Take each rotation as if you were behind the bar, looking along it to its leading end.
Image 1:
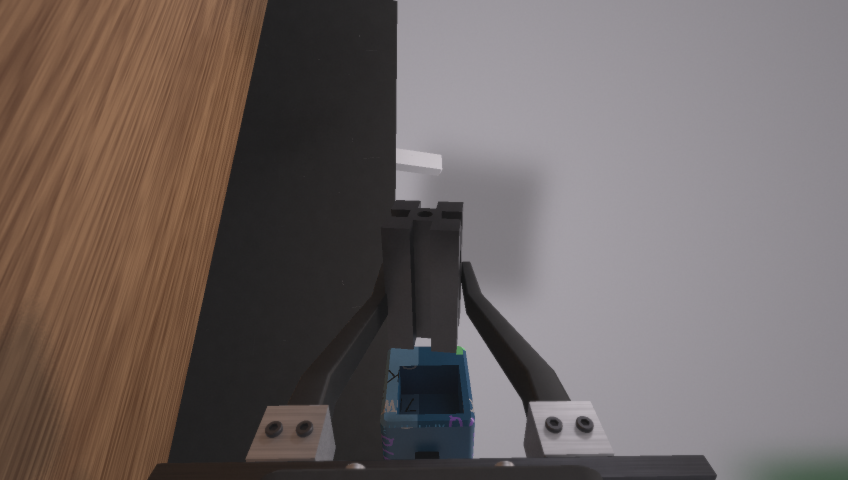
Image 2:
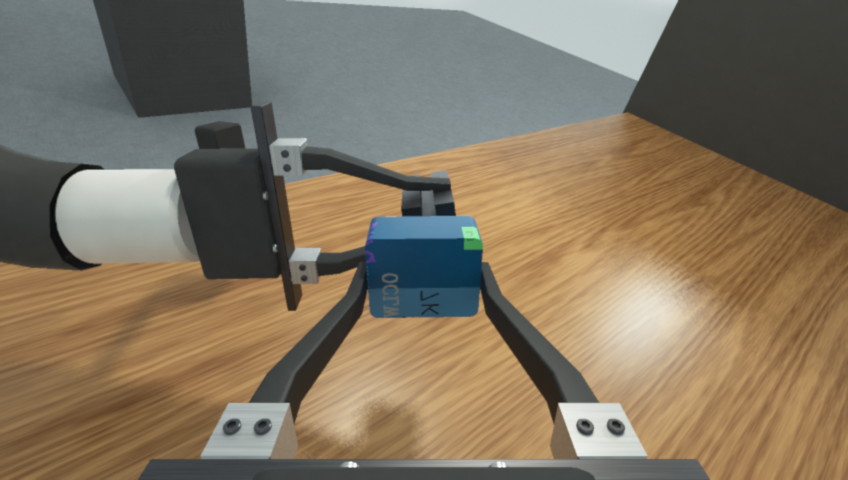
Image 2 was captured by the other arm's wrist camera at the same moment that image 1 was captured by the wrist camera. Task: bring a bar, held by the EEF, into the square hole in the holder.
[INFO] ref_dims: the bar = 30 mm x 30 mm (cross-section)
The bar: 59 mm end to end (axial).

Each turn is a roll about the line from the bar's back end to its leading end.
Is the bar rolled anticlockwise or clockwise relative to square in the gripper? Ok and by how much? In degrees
8.1 degrees clockwise
